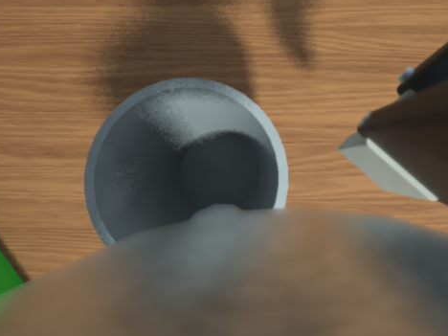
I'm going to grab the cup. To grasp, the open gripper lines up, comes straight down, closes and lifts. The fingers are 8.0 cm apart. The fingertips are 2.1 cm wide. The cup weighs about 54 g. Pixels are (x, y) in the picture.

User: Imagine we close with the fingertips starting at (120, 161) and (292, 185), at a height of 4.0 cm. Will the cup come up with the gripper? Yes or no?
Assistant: Yes
